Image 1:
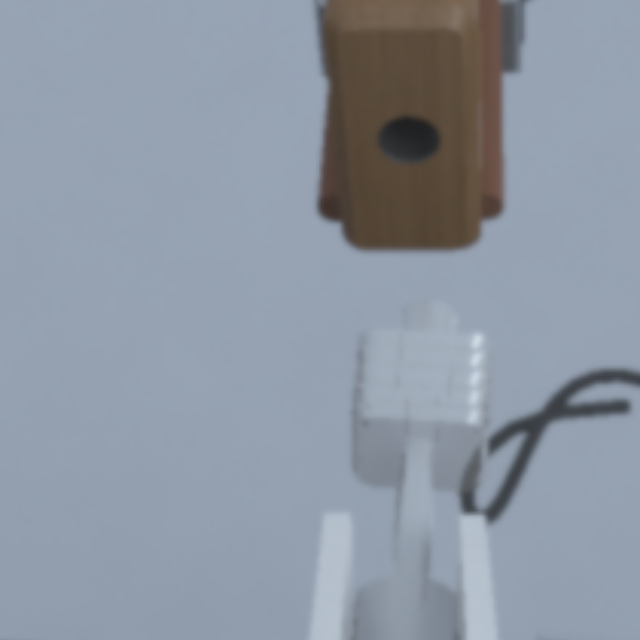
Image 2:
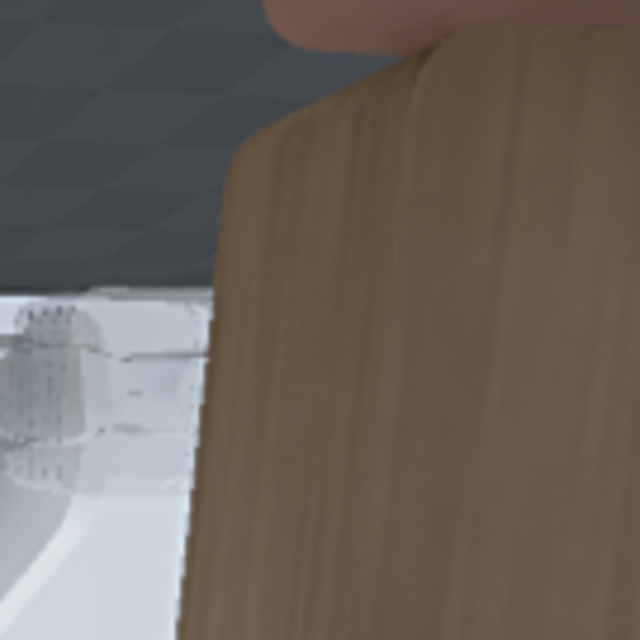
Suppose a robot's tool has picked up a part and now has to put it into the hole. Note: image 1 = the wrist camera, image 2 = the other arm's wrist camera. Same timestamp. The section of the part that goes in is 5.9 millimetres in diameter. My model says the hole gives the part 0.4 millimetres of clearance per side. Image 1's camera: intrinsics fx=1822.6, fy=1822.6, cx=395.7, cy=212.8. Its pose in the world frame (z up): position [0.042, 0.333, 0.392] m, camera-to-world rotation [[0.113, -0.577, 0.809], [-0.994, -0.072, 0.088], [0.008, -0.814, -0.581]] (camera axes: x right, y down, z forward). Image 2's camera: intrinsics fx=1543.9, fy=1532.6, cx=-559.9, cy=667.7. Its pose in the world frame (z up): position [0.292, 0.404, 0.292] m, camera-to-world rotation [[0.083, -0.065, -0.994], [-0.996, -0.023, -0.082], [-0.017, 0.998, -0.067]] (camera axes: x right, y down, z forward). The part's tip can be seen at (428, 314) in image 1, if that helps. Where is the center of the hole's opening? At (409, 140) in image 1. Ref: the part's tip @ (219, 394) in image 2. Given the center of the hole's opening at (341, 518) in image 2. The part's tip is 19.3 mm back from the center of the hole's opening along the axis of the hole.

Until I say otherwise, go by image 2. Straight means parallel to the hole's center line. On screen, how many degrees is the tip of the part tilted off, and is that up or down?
5.6°, down
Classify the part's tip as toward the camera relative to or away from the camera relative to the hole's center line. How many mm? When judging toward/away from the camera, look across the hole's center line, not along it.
3.7 mm away
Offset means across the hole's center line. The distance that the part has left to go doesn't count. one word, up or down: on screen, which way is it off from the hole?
up
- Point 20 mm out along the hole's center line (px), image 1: (404, 266)
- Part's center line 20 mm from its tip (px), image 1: (417, 470)
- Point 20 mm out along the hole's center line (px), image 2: (165, 522)
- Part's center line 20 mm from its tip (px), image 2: (83, 393)
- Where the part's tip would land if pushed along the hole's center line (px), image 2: (404, 361)
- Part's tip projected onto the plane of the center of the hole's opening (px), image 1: (431, 193)
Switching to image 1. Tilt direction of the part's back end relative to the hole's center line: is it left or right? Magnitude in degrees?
2.1 degrees left
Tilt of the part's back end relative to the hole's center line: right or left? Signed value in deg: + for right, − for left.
-2.1
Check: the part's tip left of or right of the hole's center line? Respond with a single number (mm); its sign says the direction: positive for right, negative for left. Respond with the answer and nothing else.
2.8
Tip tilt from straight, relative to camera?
5.4° toward the camera.
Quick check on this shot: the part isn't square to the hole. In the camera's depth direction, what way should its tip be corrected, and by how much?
Away from the camera, 5.4°
